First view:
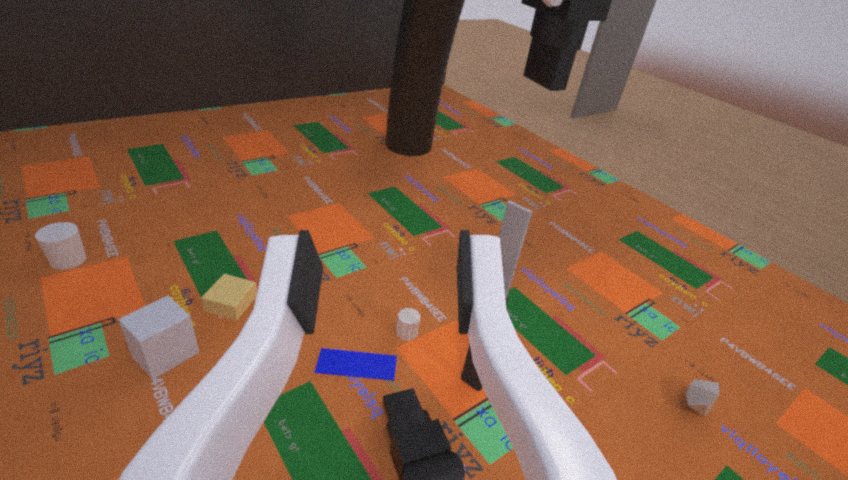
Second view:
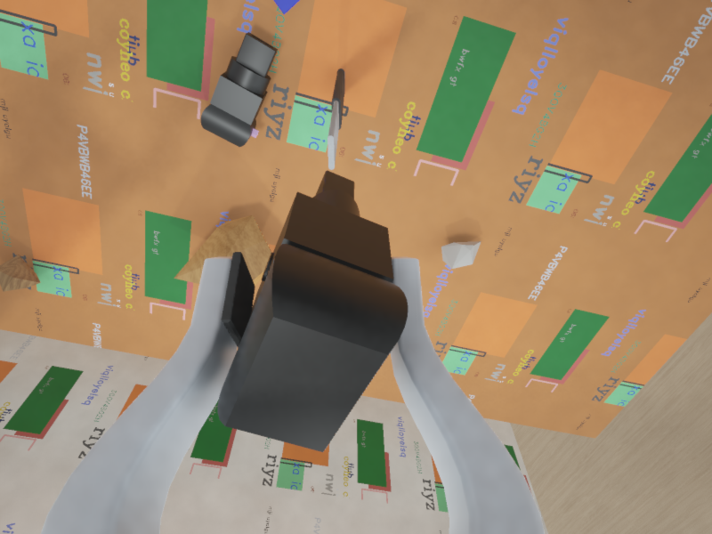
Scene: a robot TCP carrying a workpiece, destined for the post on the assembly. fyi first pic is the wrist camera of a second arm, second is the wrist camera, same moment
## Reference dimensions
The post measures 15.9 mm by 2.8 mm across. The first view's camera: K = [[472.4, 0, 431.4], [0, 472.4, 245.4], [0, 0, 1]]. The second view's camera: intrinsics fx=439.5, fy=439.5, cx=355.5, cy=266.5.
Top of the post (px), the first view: (519, 206)
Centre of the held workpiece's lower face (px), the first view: (543, 82)
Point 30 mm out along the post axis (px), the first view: (533, 158)
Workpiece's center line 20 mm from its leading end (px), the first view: (554, 40)
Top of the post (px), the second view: (331, 153)
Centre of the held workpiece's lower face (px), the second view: (326, 206)
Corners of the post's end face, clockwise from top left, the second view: (327, 136), (333, 136), (334, 169), (328, 169)
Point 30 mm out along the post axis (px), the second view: (327, 178)
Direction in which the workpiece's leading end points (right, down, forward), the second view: [0.01, -0.55, 0.83]
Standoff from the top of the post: 68.2 mm
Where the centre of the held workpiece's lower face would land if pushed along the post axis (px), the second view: (335, 139)
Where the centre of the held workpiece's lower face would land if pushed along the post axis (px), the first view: (512, 201)
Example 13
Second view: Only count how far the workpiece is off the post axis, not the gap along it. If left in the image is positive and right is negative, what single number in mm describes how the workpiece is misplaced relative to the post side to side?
-1.1 mm
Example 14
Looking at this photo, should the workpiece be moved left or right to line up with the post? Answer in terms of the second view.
It should be moved left.
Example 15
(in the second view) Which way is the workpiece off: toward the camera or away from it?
Toward the camera, 6.4 mm.
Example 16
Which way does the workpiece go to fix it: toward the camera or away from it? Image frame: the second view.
Away from the camera, 6.4 mm.
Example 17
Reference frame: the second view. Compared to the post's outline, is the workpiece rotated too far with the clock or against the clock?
with
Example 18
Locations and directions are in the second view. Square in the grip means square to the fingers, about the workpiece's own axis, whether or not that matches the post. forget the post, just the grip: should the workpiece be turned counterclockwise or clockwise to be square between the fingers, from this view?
counterclockwise
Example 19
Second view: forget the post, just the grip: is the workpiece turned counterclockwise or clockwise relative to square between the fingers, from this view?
clockwise
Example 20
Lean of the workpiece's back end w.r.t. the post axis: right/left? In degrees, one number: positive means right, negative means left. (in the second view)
-0.3
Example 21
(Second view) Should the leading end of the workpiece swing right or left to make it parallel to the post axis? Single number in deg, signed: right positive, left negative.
-0.3
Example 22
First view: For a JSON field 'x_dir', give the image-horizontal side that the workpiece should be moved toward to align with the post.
right
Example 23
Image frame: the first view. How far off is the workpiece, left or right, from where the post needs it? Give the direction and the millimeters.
4.9 mm left
